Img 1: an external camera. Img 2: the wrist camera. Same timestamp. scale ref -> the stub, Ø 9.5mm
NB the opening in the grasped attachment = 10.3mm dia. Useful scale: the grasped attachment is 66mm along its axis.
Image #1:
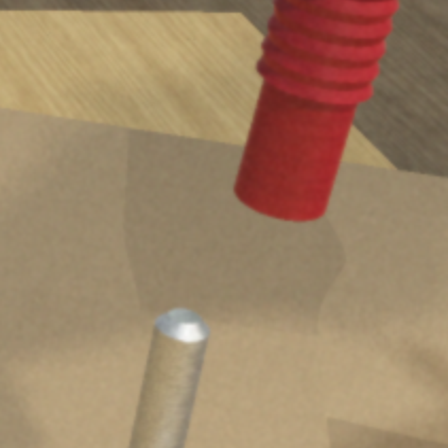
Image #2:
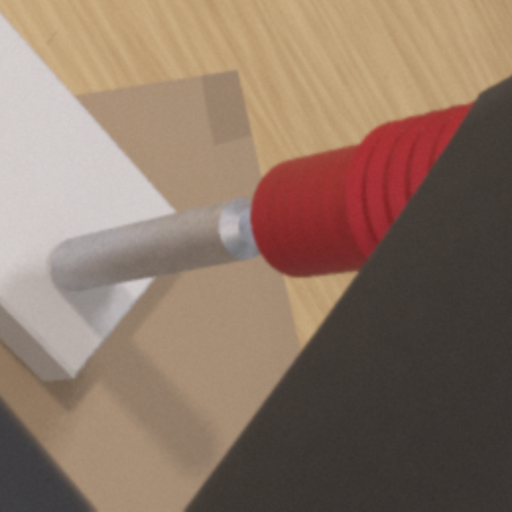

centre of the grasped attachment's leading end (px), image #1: (279, 200)
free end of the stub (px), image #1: (184, 316)
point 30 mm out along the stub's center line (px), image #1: (219, 159)
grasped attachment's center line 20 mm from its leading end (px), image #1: (310, 90)
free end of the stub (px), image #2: (253, 226)
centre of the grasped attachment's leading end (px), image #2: (298, 217)
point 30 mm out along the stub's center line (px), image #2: (386, 197)
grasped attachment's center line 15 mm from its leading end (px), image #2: (371, 205)
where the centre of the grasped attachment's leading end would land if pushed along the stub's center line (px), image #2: (192, 240)
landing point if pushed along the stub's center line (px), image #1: (249, 328)

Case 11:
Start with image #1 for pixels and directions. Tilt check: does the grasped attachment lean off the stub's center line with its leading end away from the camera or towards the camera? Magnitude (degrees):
1° towards

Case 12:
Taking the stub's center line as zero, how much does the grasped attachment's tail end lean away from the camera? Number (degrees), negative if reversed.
1

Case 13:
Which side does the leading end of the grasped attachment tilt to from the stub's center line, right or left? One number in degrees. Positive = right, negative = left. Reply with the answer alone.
-3

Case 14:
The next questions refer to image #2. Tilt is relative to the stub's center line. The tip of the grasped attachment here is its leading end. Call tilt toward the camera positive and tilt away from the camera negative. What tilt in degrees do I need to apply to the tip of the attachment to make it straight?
+3°

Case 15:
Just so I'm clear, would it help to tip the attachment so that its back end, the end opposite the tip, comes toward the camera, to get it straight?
No

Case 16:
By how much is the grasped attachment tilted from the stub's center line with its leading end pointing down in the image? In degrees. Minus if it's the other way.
-1
